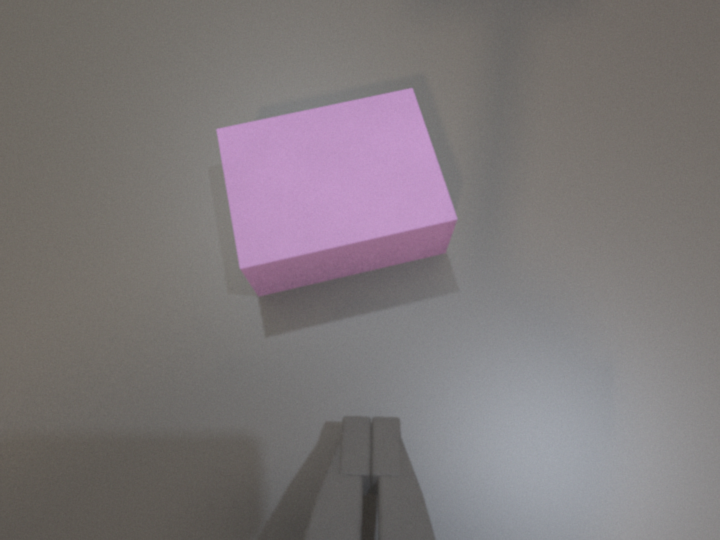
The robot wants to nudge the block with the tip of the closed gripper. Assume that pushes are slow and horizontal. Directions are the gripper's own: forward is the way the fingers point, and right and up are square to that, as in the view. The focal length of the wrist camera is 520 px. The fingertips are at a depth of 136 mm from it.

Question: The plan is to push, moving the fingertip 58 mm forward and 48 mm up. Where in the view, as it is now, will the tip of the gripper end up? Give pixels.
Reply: (374, 174)

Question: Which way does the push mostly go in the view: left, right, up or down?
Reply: up

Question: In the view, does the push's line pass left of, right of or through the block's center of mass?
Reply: Right of it

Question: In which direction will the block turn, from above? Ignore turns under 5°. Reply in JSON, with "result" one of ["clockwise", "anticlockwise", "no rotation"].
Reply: {"result": "anticlockwise"}

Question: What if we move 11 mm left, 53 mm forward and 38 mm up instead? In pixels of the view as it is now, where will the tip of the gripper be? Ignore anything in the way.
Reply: (338, 212)

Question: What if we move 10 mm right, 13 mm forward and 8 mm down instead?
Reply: (404, 412)
